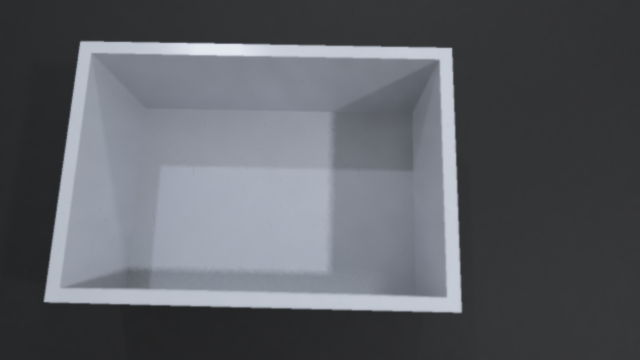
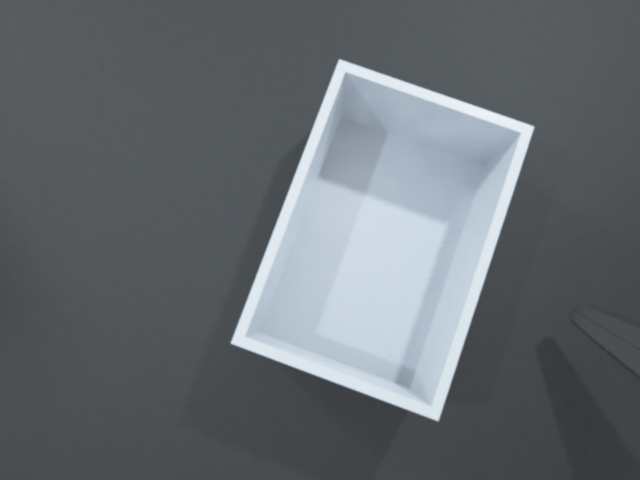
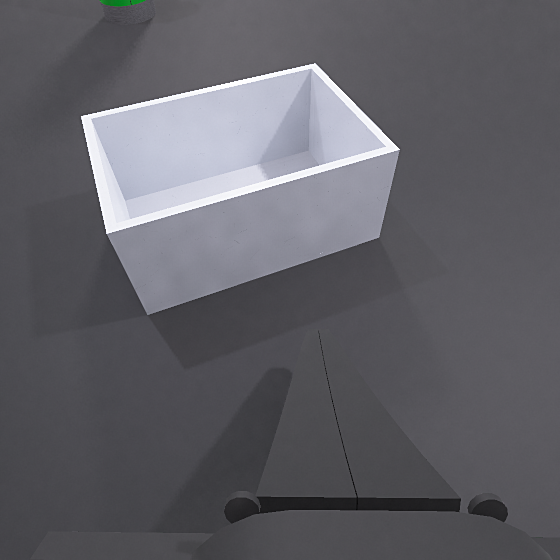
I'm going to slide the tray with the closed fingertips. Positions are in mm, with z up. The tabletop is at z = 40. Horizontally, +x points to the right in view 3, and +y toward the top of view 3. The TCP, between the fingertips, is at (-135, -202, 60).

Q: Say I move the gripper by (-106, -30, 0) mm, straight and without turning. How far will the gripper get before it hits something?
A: All the way

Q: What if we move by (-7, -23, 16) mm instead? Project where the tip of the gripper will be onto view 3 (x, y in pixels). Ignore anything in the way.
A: (300, 370)

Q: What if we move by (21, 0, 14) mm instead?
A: (380, 311)

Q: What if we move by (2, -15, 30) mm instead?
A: (330, 325)

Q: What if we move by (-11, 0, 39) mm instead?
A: (287, 268)

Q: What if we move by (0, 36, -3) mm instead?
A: (313, 265)
